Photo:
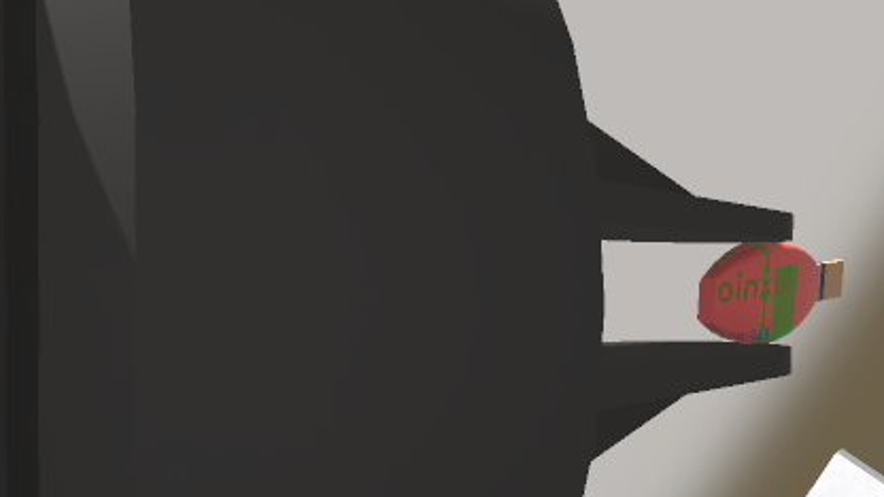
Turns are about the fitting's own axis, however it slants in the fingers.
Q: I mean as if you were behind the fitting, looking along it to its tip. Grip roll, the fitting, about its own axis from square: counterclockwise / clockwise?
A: Clockwise
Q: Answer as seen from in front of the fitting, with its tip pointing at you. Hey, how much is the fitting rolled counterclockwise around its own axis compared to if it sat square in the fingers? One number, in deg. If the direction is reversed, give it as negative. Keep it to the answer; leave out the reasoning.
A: 7
